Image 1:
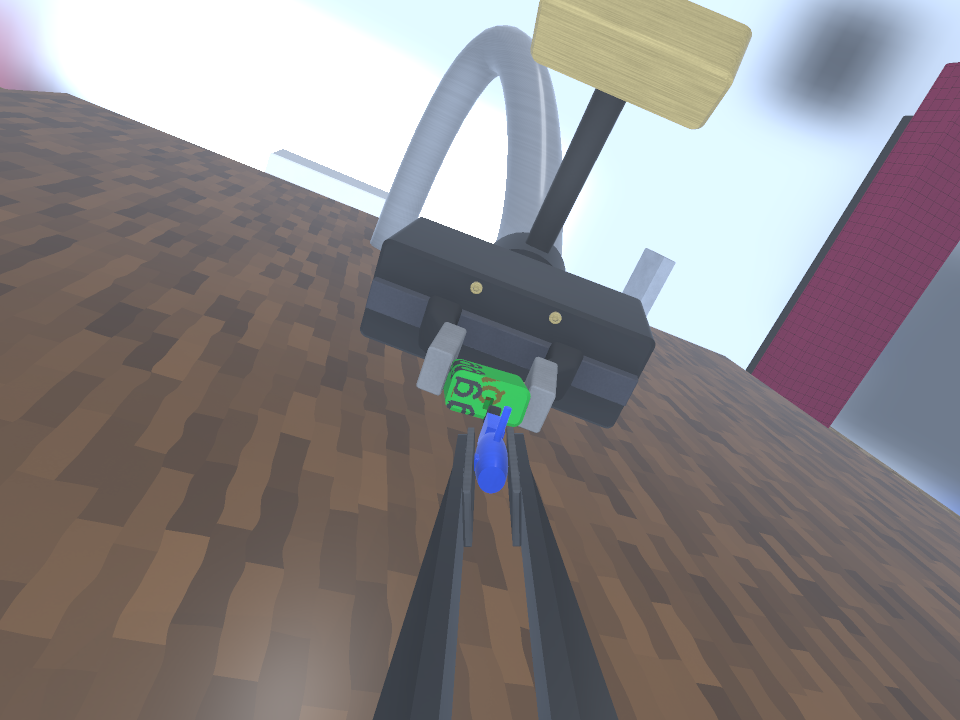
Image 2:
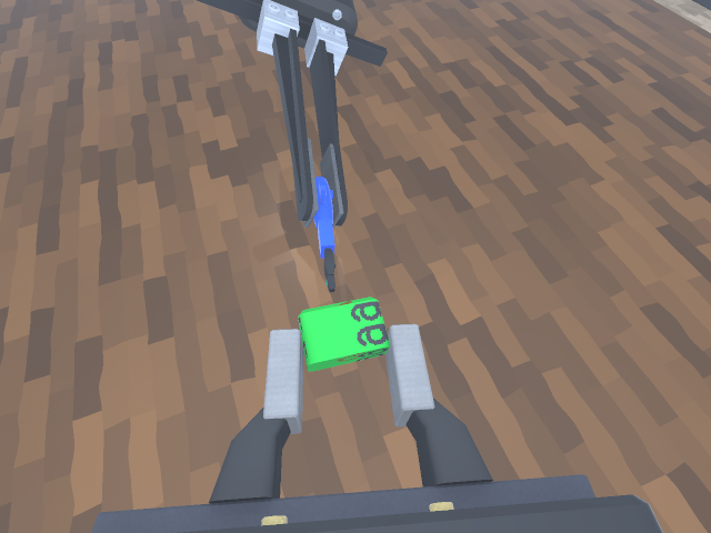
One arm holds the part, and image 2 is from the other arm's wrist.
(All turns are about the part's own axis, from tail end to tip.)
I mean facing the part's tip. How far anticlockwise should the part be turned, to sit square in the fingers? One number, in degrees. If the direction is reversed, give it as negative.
-19.0
